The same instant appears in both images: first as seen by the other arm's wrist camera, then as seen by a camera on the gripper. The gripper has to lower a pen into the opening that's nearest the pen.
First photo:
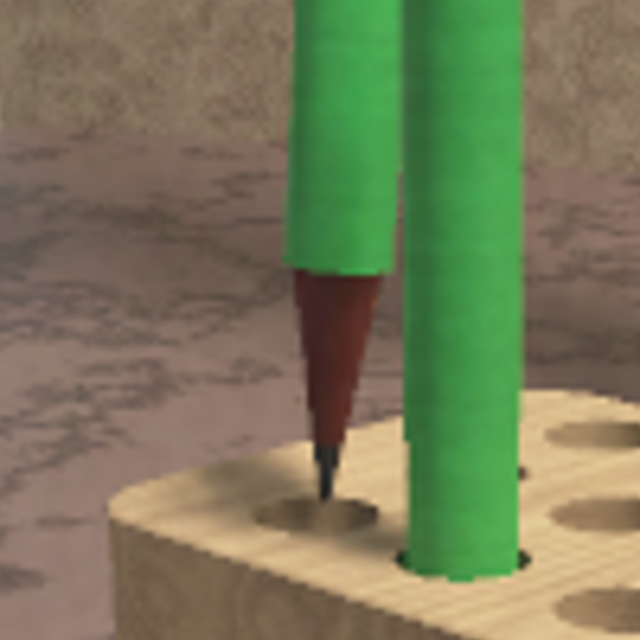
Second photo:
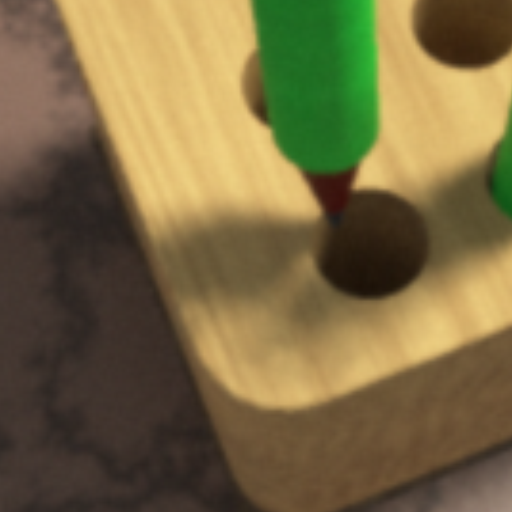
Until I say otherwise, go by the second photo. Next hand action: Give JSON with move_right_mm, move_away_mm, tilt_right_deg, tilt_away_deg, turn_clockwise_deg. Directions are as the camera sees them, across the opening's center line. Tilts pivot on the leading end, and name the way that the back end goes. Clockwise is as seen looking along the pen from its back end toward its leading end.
{"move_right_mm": 3.9, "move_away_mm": -2.2, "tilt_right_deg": 2, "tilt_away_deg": -6, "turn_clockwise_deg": 0}
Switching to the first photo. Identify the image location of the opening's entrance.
(316, 514)
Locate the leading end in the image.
(325, 500)
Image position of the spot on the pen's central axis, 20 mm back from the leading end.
(335, 299)
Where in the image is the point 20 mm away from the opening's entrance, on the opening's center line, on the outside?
(310, 313)
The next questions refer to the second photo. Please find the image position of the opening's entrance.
(370, 243)
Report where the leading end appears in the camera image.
(335, 223)
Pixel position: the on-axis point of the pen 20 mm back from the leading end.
(326, 139)
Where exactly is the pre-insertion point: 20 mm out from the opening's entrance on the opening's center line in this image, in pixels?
(373, 179)
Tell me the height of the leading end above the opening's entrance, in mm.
0.2
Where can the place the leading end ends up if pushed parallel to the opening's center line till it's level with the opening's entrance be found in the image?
(335, 223)
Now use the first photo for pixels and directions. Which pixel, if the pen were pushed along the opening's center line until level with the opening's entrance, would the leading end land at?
(325, 502)
